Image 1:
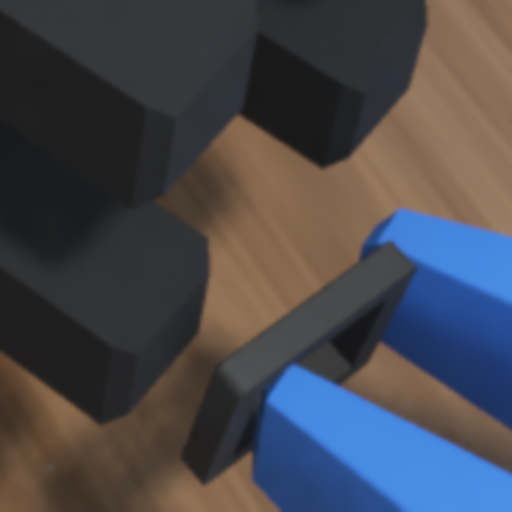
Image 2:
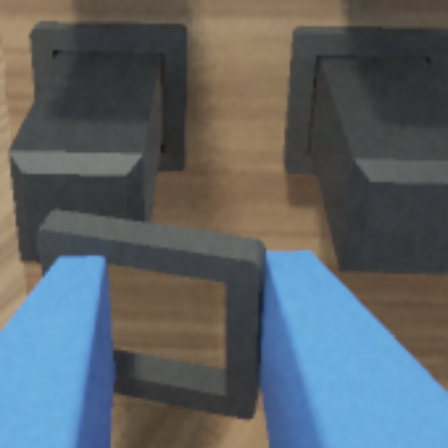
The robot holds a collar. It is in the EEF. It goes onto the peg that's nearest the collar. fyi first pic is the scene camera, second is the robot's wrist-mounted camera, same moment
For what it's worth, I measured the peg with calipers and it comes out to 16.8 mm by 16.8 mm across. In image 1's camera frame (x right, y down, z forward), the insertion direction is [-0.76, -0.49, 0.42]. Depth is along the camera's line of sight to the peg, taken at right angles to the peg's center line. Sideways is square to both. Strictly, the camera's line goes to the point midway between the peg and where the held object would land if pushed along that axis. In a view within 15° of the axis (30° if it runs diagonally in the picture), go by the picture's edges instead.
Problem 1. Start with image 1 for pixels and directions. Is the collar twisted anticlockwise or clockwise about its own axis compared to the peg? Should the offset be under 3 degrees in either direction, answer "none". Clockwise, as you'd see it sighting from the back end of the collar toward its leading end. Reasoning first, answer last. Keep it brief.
Across its leading end, its midline runs from (195, 414) to (367, 287)
Matched to the peg, that would run from (195, 413) to (367, 288)
So it's rolled about 1° anticlockwise
=> none
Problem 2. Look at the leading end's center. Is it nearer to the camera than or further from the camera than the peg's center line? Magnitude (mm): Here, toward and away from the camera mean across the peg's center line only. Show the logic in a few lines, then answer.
Image 1: leading end at (283, 350), peg at (169, 343)
Image 2: leading end at (158, 305), peg at (76, 218)
Let g be the gap along the axis, d the offset away from image 1's camera, and s the offset downward in image 1
s ≈ -6.4 mm
In image 1 it looks 10.4 mm out along the axis: 0.97 g + 0.23 d = 10.4
In image 2 it looks 12.3 mm across the axis (right is positive): 0.7 d - 0.71 s = 12.3
Solving: g = 8.1 mm, d = 11.1 mm
=> further, 11.1 mm
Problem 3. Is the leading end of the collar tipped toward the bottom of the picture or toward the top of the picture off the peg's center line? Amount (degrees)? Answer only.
up, 14 degrees
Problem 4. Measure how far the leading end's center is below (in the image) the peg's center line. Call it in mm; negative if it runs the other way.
-6.4
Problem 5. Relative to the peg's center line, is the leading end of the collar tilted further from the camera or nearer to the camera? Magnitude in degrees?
further, 1 degree
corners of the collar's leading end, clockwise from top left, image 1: (214, 365), (393, 235), (344, 336), (177, 460)
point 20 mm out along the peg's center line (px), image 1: (328, 456)
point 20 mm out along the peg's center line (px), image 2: (47, 321)
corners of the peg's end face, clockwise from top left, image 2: (22, 173), (126, 175), (128, 262), (30, 259)
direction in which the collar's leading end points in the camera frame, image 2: [0.27, -0.54, 0.80]
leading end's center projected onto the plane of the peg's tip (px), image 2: (162, 265)
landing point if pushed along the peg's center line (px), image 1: (221, 307)
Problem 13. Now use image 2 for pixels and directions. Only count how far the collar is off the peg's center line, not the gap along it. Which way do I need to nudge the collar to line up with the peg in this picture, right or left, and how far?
Left, 11.9 mm
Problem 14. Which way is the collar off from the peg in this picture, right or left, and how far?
Right, 11.9 mm
